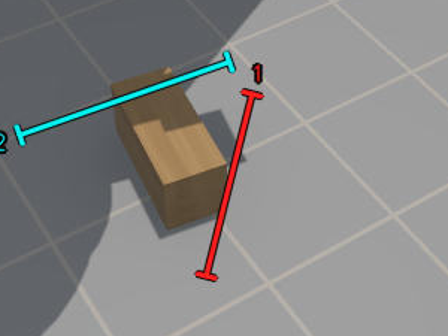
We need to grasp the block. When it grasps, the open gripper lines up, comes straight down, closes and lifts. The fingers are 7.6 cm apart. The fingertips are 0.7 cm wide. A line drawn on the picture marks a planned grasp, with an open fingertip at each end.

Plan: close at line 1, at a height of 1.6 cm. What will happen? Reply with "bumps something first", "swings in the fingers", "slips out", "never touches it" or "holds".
slips out
